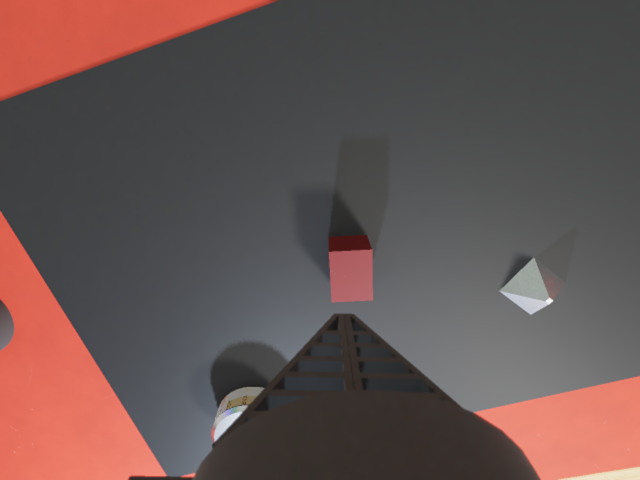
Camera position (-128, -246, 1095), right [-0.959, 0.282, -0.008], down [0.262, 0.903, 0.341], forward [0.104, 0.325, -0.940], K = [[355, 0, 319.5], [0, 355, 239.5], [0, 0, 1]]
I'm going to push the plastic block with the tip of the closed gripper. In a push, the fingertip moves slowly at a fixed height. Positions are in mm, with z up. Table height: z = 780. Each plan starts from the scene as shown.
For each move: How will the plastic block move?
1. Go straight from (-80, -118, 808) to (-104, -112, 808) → It slides along with almost no turn.
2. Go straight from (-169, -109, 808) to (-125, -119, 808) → It slides, and turns counterclockwise by about 10° (seen from above).
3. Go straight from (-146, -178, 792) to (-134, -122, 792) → It slides, and turns clockwise by about 10° (seen from above).
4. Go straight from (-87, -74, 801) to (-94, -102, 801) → It slides, and turns clockwise by about 15° (seen from above).
